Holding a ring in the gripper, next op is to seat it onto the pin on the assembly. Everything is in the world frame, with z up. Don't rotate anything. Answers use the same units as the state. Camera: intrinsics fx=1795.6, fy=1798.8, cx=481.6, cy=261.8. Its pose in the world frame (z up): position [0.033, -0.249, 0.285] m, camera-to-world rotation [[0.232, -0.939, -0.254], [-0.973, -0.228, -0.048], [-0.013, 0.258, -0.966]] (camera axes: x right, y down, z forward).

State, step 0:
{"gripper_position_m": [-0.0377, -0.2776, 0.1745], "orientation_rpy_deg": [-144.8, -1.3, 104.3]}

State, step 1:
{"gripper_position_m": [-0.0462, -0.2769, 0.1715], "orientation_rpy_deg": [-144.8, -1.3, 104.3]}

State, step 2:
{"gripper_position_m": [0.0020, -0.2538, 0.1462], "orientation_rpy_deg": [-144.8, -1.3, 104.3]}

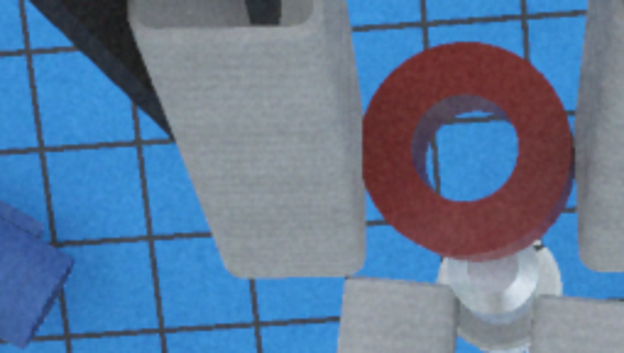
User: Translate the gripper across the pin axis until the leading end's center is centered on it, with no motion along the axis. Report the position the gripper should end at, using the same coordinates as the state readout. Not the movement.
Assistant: [-0.0055, -0.2570, 0.1489]
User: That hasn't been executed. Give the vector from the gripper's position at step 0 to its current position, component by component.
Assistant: [0.0397, 0.0238, -0.0283]
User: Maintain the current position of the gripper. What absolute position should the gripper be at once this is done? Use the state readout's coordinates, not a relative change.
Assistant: [0.0020, -0.2538, 0.1462]
